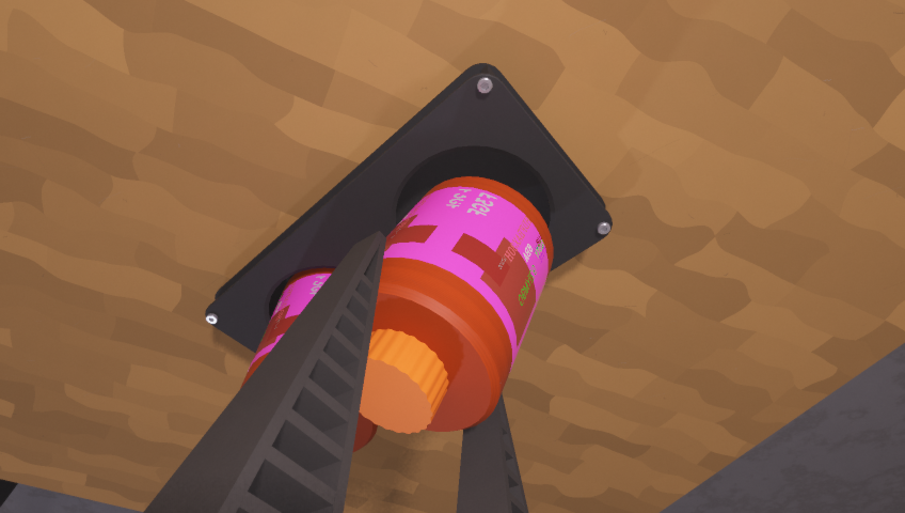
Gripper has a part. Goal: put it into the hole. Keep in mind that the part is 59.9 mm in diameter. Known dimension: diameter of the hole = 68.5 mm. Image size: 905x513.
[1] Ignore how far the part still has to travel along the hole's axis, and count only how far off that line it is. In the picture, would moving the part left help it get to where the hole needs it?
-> Yes

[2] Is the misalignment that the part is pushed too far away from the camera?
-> No

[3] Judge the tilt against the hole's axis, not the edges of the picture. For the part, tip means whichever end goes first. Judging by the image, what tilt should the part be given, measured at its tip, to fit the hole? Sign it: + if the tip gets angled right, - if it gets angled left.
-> -21°

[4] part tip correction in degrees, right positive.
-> -21

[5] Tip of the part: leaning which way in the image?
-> Right

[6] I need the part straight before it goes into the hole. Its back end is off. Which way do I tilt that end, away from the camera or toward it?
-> Away from the camera.

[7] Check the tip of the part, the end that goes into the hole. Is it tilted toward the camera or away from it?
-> Away from it

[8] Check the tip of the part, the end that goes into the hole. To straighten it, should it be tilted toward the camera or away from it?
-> Toward the camera
